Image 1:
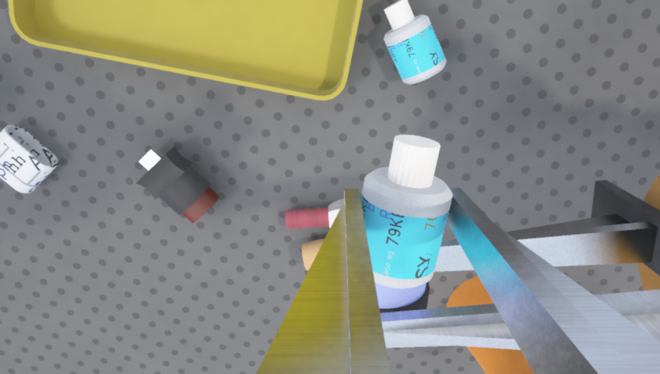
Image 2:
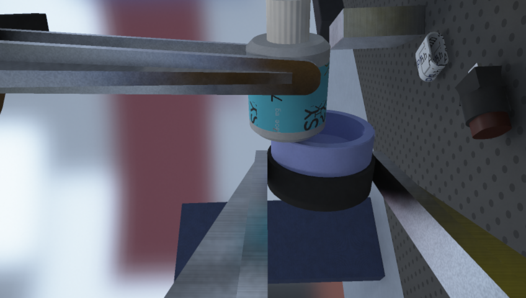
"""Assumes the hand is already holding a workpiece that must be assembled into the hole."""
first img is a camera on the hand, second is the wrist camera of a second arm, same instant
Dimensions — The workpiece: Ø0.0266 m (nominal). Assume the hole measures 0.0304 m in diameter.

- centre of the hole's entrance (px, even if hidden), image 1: (375, 251)
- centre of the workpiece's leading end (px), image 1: (391, 268)
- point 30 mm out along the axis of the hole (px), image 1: (384, 169)
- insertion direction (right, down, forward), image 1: [-0.06, 0.94, 0.33]
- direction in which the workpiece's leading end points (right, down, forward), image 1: [-0.13, 0.93, 0.36]
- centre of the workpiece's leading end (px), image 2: (287, 127)
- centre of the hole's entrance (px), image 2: (322, 126)
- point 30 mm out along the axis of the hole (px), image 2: (329, 41)
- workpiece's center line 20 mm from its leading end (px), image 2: (287, 72)
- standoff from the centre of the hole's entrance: 1.0 mm
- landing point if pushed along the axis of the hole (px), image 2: (287, 129)
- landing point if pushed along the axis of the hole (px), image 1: (390, 271)

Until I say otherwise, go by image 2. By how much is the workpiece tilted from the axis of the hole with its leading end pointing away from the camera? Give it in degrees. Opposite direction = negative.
+4

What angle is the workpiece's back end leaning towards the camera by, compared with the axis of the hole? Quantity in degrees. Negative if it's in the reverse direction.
+4

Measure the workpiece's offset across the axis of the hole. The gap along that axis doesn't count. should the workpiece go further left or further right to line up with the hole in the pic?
further right

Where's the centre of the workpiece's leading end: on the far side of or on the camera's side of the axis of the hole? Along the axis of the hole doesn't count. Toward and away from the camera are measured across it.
camera's side
